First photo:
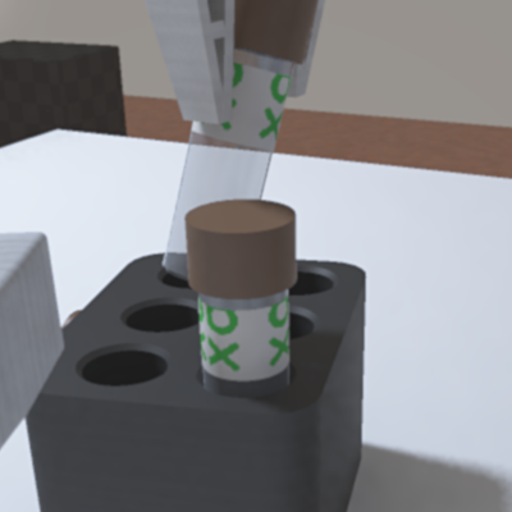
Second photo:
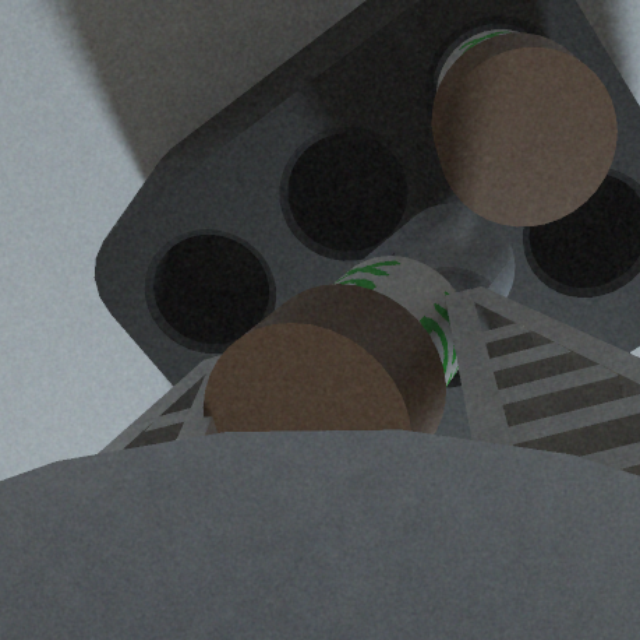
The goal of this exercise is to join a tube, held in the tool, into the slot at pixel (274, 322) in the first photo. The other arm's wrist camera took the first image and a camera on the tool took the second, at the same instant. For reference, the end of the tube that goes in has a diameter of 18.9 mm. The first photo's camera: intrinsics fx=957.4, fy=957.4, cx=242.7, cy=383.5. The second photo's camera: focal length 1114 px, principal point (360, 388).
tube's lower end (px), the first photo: (201, 276)
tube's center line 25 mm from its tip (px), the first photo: (225, 170)
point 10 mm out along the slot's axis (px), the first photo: (273, 284)
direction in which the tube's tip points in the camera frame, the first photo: [-0.23, 0.93, 0.29]
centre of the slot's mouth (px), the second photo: (347, 195)
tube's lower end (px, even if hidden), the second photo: (455, 263)
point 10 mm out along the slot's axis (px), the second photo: (347, 212)
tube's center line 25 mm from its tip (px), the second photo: (410, 312)
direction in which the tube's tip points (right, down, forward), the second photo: [0.31, -0.36, 0.88]
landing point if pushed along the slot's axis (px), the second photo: (448, 235)
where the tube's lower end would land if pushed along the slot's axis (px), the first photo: (204, 333)
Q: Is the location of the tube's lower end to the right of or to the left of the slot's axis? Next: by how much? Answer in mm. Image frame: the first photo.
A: 17.0 mm left
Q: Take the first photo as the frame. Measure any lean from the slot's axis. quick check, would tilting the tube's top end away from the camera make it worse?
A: yes
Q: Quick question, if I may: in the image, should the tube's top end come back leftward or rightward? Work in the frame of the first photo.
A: It should come back 16° leftward.
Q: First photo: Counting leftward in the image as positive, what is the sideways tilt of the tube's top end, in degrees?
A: -16°
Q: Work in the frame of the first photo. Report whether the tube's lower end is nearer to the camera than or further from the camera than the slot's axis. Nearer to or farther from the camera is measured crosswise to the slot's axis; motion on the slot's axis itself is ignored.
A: nearer
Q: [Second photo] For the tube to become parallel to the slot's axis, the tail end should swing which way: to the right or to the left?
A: right
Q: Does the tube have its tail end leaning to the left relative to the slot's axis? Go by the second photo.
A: yes
